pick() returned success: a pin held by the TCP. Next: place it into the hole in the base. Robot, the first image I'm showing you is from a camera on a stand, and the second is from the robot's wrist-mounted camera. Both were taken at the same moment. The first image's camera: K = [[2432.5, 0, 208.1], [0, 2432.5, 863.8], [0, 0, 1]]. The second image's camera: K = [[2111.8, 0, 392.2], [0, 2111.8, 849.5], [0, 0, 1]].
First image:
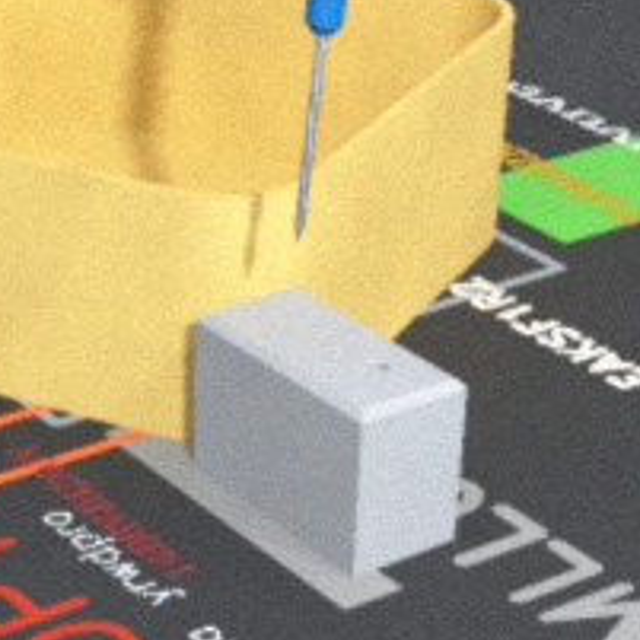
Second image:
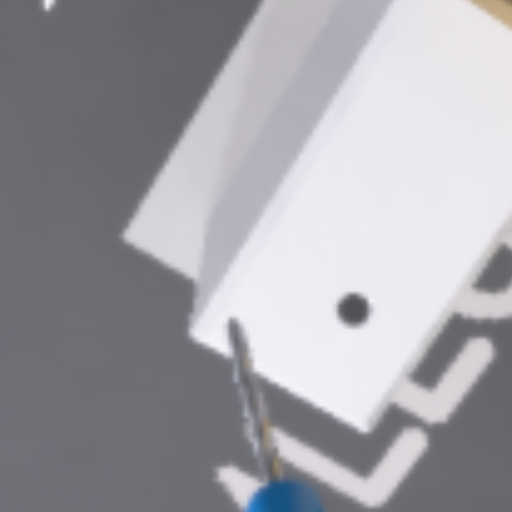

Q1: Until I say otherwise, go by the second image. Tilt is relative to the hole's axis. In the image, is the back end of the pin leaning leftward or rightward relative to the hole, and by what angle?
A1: Rightward, 10.5°
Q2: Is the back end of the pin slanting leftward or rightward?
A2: It slants rightward.
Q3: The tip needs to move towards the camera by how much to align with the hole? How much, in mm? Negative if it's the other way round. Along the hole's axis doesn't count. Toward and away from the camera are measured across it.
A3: -11.1
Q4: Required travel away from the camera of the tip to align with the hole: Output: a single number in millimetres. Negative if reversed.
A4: 11.1
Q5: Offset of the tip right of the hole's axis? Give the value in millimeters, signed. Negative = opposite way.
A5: -13.3
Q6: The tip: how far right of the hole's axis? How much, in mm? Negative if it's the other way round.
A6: -13.3
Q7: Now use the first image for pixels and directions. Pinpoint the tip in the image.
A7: (297, 242)
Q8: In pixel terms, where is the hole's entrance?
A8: (377, 366)
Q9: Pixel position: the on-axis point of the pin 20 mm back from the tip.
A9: (311, 127)
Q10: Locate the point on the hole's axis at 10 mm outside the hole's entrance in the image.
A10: (380, 316)
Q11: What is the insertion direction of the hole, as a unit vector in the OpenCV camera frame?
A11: [-0.01, 0.79, 0.62]
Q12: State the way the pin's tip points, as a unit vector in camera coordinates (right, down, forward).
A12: [-0.10, 0.87, 0.48]
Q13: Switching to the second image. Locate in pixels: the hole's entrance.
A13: (354, 310)
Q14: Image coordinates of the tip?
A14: (230, 317)
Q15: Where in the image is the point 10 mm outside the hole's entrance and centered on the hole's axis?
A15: (353, 350)
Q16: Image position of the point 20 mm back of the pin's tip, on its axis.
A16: (257, 415)
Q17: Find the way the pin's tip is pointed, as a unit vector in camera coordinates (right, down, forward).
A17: [-0.18, -0.65, 0.74]
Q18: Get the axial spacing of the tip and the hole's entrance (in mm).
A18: 27.0
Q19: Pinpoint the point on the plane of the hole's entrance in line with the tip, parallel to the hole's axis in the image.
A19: (244, 208)
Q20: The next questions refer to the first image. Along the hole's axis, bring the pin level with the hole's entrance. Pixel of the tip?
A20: (292, 381)
